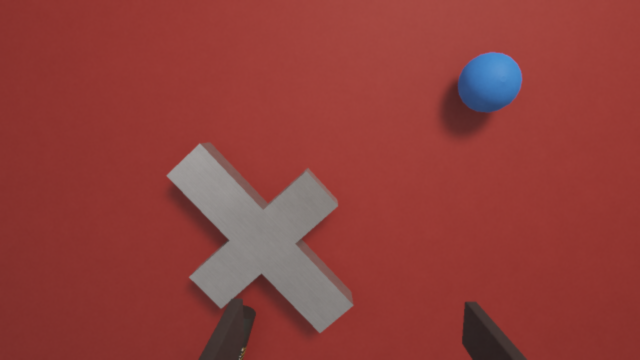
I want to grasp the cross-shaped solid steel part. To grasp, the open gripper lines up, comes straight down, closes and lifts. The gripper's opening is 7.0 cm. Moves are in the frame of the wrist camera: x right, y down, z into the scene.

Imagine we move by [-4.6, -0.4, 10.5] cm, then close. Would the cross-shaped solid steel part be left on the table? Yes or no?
Yes

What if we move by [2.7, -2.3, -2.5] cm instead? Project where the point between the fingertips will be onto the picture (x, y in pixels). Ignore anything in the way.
[471, 267]

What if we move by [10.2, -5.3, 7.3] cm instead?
[532, 164]
